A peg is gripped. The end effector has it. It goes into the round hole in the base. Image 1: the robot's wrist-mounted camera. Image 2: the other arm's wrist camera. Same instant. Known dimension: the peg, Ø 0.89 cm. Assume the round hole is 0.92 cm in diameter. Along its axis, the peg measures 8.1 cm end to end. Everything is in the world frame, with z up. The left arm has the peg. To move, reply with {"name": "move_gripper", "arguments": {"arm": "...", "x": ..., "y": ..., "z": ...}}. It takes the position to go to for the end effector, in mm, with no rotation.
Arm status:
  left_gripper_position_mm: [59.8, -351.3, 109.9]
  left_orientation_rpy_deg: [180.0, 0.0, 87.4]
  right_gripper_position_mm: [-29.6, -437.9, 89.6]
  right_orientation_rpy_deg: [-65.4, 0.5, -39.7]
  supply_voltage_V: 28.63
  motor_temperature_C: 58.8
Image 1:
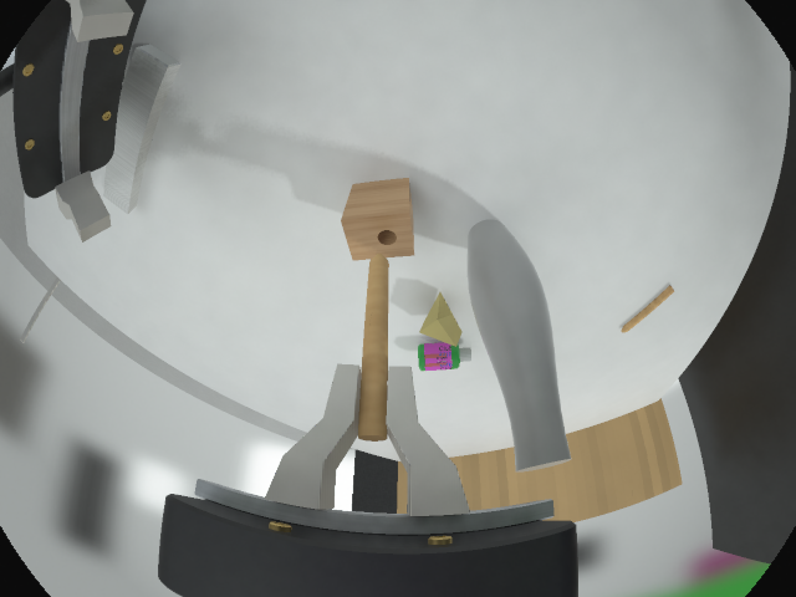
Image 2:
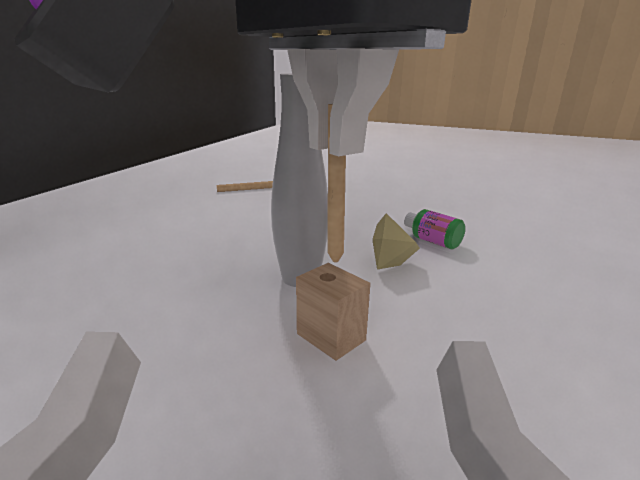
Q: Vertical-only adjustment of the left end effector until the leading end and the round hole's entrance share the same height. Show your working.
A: Now at [59.8, -351.3, 109.9]
Move by [0.0, 0.0, -10.6]
x: 59.8 + 0.0 = 59.8
y: -351.3 + 0.0 = -351.3
z: 109.9 - 10.6 = 99.3
=> {"name": "move_gripper", "arguments": {"arm": "left", "x": 59.8, "y": -351.3, "z": 99.3}}
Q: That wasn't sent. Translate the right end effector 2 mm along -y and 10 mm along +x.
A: {"name": "move_gripper", "arguments": {"arm": "right", "x": -19.6, "y": -439.9, "z": 89.6}}
